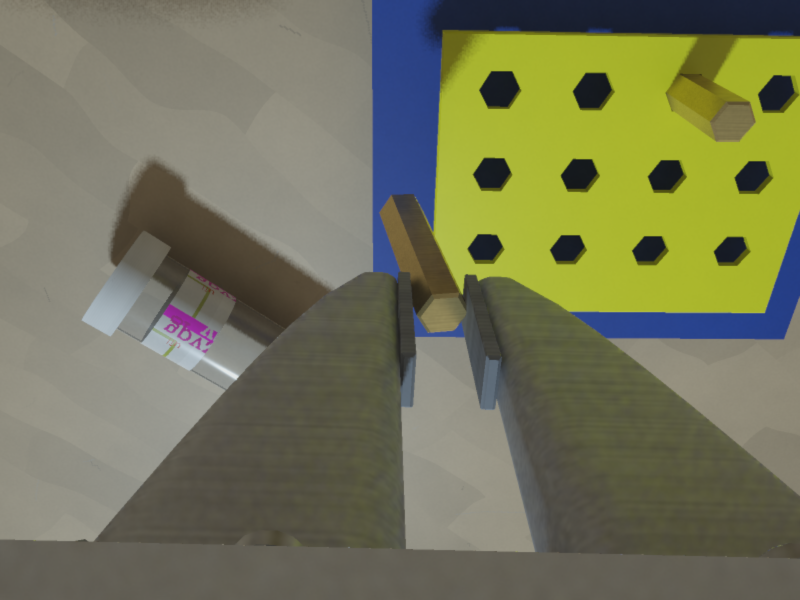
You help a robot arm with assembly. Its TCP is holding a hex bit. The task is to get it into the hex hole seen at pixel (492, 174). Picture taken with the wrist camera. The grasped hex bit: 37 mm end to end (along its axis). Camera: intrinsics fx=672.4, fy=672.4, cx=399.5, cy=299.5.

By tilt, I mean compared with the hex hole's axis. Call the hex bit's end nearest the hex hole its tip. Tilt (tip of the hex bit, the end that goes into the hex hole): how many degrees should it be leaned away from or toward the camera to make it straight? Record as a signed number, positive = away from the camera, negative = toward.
9°
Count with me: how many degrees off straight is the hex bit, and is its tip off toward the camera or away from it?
9 degrees, toward the camera.
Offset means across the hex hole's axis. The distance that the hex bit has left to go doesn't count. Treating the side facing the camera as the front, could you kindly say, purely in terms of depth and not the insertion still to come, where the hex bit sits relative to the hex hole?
In front of it
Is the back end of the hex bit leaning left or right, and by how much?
Right, 9°
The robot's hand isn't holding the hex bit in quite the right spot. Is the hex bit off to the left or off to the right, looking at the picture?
It's off to the left.
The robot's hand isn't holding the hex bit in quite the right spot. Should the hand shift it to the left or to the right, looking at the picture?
It should shift it to the right.
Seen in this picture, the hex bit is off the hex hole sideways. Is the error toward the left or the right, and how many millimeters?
Toward the left, 22.6 mm
